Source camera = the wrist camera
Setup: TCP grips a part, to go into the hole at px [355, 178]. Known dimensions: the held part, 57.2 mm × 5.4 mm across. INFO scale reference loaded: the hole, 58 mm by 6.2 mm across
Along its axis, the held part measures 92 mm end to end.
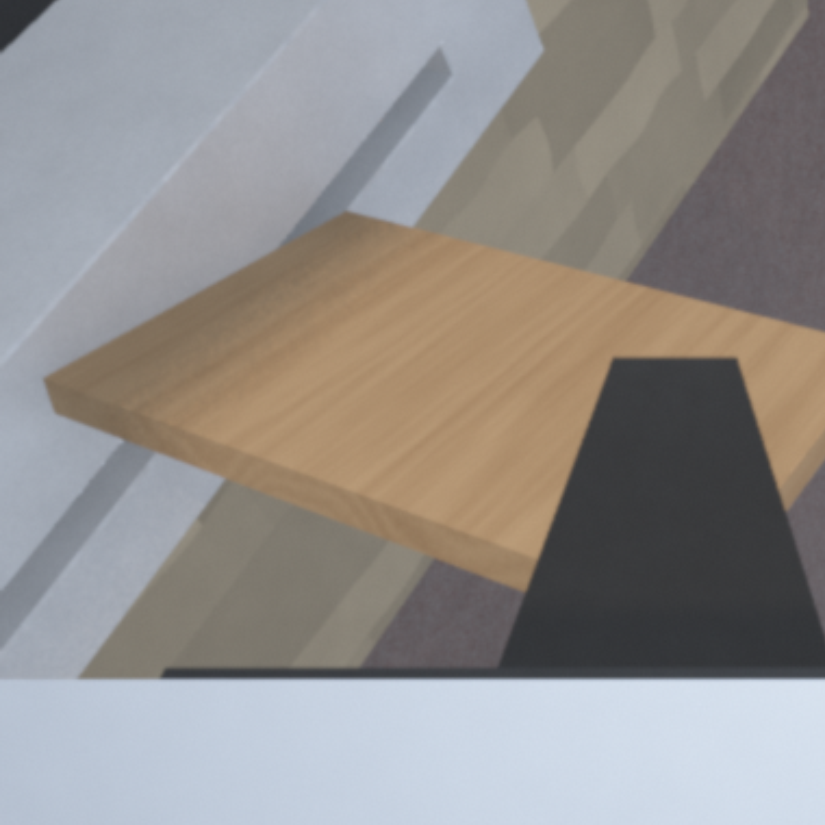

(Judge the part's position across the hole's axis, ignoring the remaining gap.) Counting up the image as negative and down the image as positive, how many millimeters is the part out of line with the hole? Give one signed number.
+23.5 mm
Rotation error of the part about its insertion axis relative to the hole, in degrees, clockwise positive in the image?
+24
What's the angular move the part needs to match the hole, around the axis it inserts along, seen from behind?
24 degrees counterclockwise
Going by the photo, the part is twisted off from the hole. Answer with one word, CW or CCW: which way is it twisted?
CW
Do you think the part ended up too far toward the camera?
Yes
